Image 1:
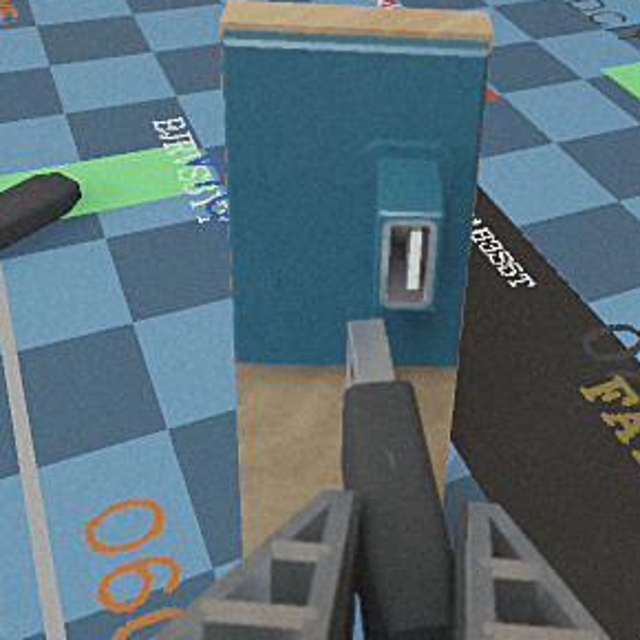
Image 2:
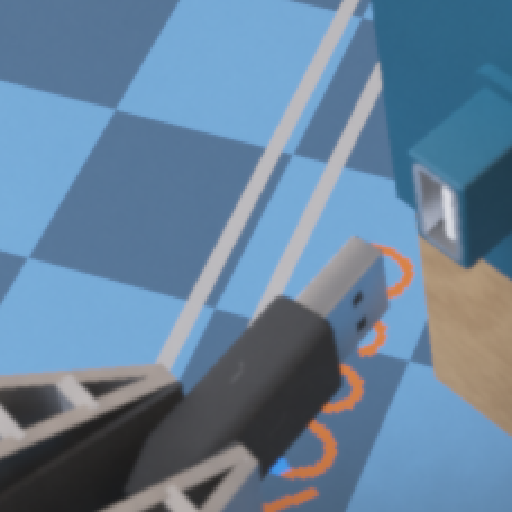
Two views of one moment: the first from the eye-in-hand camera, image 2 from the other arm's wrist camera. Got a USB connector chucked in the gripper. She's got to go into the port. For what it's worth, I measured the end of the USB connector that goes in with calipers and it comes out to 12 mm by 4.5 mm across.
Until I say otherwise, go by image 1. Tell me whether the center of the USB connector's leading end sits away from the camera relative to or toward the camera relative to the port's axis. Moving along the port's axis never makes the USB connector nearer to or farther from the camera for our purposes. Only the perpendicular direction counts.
away
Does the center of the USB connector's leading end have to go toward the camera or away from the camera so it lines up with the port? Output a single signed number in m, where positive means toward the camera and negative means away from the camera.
0.0091
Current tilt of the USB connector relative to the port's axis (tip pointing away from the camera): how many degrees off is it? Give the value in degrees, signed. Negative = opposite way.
0.6
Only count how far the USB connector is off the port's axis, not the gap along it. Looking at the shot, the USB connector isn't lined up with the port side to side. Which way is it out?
Left
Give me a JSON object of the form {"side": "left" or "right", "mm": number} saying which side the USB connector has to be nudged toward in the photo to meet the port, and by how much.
{"side": "right", "mm": 5.7}
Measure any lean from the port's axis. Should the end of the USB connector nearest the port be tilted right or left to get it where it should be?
right
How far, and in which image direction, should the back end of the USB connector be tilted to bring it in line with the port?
8.3° to the left
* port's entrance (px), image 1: (407, 264)
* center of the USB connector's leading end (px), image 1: (363, 354)
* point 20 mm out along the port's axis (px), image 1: (411, 376)
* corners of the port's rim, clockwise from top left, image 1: (390, 224), (430, 226), (424, 302), (386, 301)
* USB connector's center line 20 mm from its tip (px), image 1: (386, 479)
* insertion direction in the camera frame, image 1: [-0.05, -0.49, 0.87]
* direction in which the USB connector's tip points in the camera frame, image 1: [-0.19, -0.48, 0.86]
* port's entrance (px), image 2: (438, 213)
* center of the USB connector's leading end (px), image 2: (372, 271)
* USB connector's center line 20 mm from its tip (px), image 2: (270, 387)
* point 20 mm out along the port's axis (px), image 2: (316, 320)
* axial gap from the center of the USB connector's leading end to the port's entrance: 0.0068 m
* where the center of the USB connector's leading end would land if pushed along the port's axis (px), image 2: (411, 237)
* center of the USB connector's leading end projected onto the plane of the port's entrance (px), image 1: (364, 318)
